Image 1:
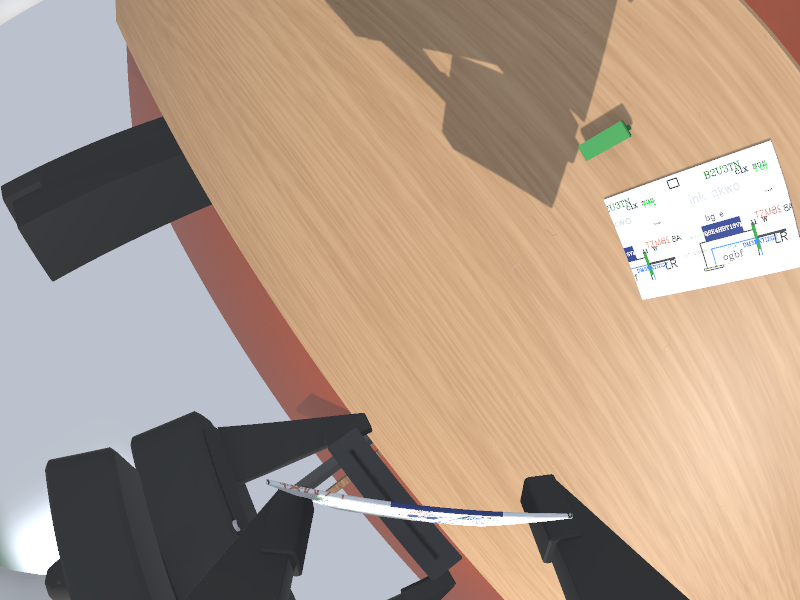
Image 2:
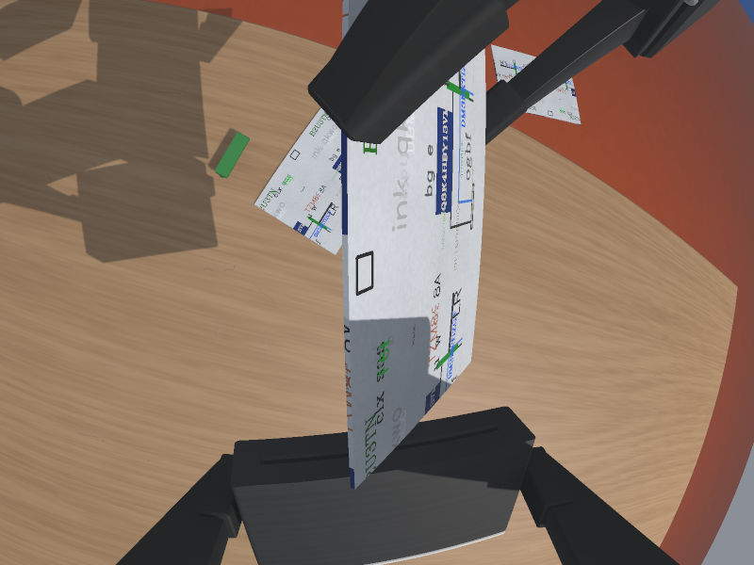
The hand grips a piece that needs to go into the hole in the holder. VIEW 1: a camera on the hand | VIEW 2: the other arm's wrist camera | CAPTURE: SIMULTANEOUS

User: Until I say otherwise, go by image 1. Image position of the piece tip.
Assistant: (408, 518)
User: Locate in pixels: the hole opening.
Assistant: (392, 504)
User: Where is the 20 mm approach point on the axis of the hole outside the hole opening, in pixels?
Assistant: (391, 501)
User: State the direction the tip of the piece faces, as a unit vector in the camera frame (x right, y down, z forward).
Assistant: [0.00, 0.52, 0.85]
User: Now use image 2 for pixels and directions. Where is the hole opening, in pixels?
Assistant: (388, 447)
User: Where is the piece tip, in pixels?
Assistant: (425, 412)
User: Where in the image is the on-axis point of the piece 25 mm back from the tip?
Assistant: (432, 303)
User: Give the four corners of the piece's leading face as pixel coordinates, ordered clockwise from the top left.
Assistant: (465, 363), (469, 364), (359, 485), (355, 483)
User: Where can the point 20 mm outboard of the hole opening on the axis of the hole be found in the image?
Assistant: (391, 369)
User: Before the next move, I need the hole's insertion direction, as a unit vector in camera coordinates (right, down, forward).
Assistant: [-0.01, 0.96, 0.29]
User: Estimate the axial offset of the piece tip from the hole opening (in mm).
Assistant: 7.7
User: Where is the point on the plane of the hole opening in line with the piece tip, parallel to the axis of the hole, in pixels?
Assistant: (423, 439)
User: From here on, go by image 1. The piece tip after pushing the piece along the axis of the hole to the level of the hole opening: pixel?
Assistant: (408, 519)
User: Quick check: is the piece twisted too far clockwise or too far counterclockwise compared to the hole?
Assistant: counterclockwise
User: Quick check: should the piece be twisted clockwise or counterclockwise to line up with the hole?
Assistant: clockwise
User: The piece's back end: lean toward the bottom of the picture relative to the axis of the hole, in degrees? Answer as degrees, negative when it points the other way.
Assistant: -0.5
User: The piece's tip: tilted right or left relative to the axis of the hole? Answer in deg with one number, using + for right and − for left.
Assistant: -0.4
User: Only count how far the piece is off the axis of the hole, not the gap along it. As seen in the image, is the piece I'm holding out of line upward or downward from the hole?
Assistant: downward
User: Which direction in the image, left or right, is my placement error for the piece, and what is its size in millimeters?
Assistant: Right, 5.8 mm
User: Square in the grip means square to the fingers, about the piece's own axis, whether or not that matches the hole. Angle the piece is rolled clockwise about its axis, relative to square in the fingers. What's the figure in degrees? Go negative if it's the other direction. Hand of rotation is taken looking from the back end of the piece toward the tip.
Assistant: 9.3
